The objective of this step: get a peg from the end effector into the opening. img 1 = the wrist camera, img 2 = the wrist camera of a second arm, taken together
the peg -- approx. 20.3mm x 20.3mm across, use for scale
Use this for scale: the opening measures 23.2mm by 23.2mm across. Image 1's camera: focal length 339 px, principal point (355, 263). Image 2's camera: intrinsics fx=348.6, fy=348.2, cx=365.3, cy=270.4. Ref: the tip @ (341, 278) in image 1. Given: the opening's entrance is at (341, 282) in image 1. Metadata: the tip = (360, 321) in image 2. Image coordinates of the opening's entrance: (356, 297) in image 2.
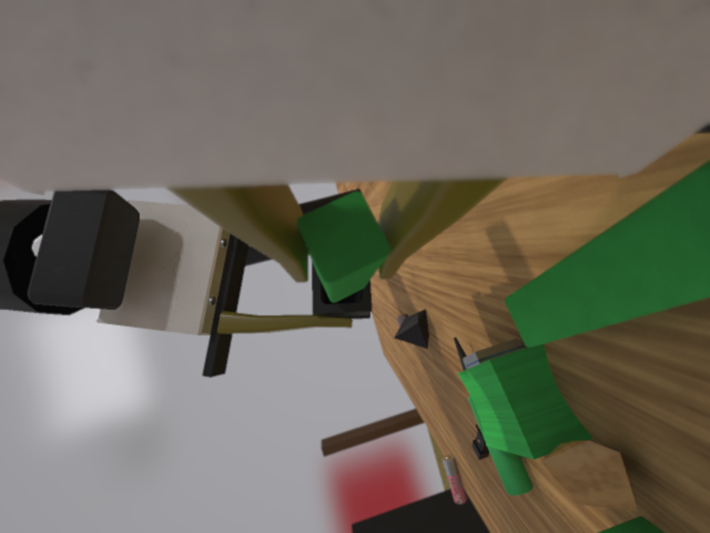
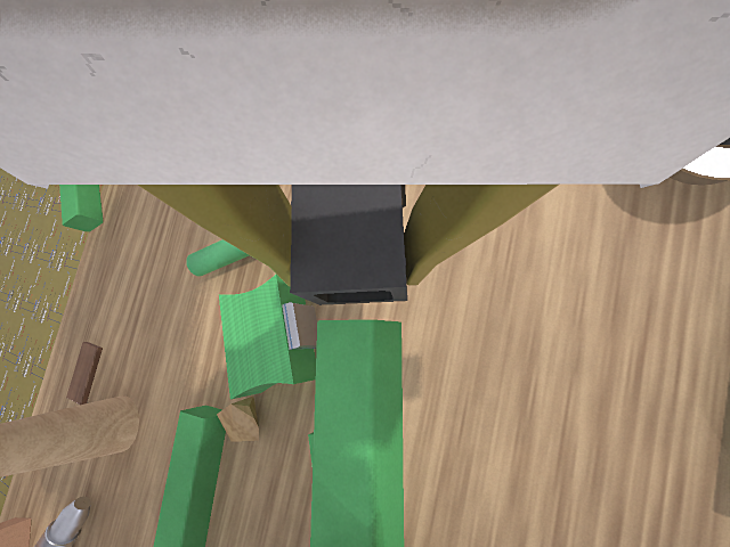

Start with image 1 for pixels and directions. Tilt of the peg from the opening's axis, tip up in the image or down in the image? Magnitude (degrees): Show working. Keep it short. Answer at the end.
Tip at (341, 278)
50 mm back along its center line: (342, 261)
If it were straight, that would be at (339, 256)
The difference has a component of 5.2 px down in the image
At about 2.52 px/mm, that's 5.2 / 2.52 = 2.1 mm
Its tail end leans asin(2.1 / 50) = 2° that way, so its tip points up in the image
=> Up, 2 degrees
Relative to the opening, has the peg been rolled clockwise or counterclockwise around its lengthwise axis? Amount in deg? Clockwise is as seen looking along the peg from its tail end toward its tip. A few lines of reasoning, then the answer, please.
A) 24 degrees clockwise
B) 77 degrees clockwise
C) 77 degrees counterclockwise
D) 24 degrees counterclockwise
Across its tip, its midline runs from (323, 286) to (358, 269)
Matched to the opening, that would run from (321, 278) to (360, 277)
So it's rolled about 24° counterclockwise
=> D
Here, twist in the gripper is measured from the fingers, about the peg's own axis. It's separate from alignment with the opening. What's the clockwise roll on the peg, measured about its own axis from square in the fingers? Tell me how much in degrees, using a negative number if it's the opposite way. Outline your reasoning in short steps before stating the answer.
Across its tip, its midline runs from (323, 286) to (358, 269)
Square in the fingers, that would run from (321, 278) to (360, 277)
So it's rolled about 24° counterclockwise
=> -24
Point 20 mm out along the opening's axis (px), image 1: (340, 276)
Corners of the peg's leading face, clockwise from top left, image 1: (315, 269), (349, 253), (366, 286), (332, 304)
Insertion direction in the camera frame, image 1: [-0.03, 0.21, 0.98]
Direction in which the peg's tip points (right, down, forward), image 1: [-0.05, 0.17, 0.98]
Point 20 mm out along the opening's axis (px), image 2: (357, 361)
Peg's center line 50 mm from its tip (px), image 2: (358, 495)
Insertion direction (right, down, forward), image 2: [-0.03, -0.98, 0.21]
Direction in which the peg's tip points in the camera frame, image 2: [0.01, -0.98, 0.18]
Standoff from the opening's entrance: 7.6 mm
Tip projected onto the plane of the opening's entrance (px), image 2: (359, 297)
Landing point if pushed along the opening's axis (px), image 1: (341, 280)
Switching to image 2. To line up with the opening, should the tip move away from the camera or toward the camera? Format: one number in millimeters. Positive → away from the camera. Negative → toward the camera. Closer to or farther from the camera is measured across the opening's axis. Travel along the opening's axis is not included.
0.2
